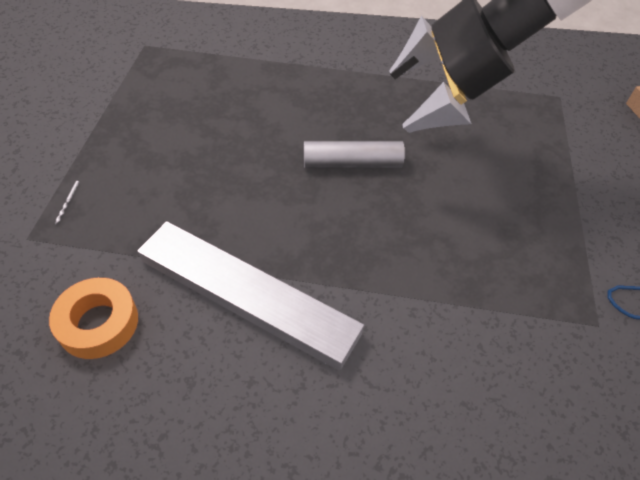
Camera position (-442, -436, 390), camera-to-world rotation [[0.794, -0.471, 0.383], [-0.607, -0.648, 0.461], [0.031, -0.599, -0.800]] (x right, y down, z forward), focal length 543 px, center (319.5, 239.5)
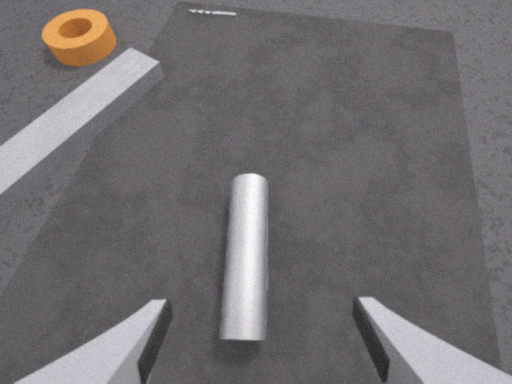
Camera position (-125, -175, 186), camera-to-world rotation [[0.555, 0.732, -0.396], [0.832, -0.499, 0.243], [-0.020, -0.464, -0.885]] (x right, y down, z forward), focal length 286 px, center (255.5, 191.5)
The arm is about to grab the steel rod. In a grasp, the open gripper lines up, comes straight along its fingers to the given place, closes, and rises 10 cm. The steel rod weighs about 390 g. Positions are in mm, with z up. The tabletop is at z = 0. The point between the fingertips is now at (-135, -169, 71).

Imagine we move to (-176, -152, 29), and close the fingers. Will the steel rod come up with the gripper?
No

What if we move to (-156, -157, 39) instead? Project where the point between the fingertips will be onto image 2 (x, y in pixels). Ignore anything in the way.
(257, 263)

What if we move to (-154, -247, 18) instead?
(111, 377)

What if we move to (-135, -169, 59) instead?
(261, 309)

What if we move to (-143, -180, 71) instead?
(223, 305)

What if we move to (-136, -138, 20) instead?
(305, 281)

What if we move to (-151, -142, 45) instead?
(287, 250)

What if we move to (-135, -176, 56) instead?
(246, 321)
